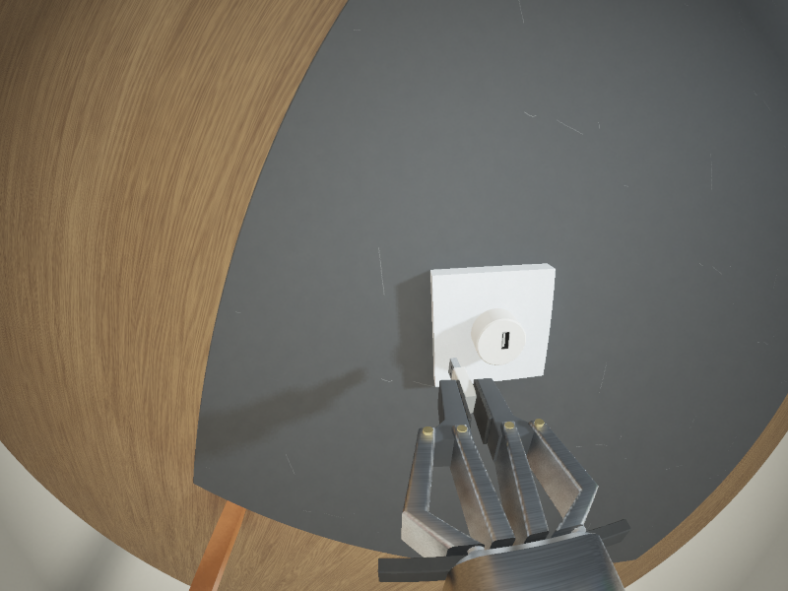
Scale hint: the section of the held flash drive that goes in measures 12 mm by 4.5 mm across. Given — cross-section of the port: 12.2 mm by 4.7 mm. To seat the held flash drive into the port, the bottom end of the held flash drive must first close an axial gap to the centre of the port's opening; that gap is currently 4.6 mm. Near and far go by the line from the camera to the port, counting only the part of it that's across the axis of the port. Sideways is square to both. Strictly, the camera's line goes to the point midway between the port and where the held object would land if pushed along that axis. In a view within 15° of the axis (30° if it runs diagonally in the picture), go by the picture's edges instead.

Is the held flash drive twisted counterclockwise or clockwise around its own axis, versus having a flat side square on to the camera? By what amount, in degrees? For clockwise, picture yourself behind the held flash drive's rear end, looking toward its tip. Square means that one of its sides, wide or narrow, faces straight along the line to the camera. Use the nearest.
clockwise, 24.0°
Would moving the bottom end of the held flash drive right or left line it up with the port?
right
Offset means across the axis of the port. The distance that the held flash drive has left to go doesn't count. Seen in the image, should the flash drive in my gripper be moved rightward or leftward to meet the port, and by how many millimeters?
Rightward, 37.8 mm
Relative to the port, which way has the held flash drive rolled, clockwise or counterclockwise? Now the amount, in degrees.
clockwise, 4.3°
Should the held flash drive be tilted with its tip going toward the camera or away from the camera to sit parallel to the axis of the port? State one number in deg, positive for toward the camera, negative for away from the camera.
-9.1
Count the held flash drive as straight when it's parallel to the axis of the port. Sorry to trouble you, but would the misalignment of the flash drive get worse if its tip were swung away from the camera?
No
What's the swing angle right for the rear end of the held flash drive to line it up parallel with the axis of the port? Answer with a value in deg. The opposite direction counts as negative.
-4.2
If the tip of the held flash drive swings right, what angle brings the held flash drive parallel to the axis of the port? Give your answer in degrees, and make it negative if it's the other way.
+4.2
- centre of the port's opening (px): (505, 340)
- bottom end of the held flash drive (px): (452, 365)
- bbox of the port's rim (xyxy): [501, 331, 509, 349]
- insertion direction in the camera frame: [0.01, -0.34, 0.94]
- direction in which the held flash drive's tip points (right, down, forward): [-0.12, -0.44, 0.89]
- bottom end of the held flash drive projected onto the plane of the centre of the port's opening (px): (451, 361)
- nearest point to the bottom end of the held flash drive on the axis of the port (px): (507, 344)
